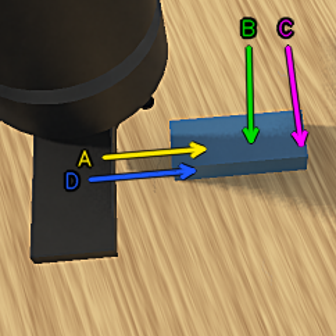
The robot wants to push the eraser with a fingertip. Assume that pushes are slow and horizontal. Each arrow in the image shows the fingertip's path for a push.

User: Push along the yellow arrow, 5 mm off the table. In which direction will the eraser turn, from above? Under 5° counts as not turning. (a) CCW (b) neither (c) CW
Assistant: b
